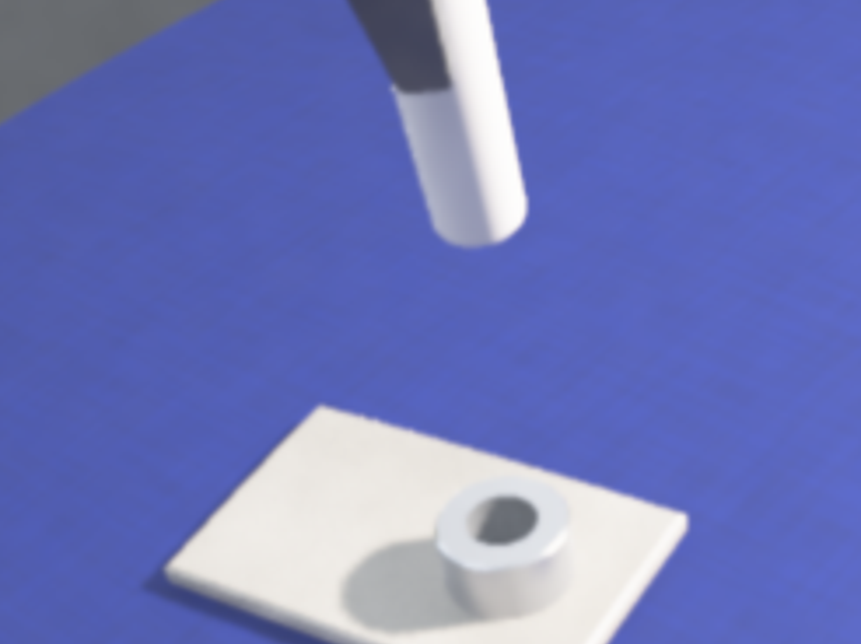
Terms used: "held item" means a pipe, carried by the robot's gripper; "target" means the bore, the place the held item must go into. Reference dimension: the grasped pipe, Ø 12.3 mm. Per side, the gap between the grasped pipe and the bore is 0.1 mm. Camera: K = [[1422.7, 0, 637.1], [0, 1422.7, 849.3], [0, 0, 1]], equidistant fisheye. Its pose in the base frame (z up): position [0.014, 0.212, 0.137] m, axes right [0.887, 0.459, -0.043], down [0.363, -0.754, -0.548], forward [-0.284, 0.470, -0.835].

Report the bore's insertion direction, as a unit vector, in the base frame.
[0.00, 0.00, -1.00]
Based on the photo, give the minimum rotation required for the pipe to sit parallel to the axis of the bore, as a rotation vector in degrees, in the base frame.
[-18, -8, 0]
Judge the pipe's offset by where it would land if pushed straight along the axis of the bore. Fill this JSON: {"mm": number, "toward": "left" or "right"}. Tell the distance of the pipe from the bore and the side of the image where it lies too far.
{"mm": 3.1, "toward": "right"}
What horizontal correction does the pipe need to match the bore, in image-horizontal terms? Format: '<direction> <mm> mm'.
left 3.1 mm
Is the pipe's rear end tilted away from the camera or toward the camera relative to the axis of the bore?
toward
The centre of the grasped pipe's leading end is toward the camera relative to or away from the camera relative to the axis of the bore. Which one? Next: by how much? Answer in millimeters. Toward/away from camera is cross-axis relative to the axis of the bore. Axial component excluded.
toward, 6.3 mm
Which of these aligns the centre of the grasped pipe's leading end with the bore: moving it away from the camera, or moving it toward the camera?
away
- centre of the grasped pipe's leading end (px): [478, 211]
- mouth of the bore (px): [501, 520]
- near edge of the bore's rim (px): [505, 545]
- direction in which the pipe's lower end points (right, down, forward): [0.06, 0.23, 0.97]
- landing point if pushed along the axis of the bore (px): [524, 542]
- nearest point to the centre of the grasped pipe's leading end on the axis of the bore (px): [451, 192]
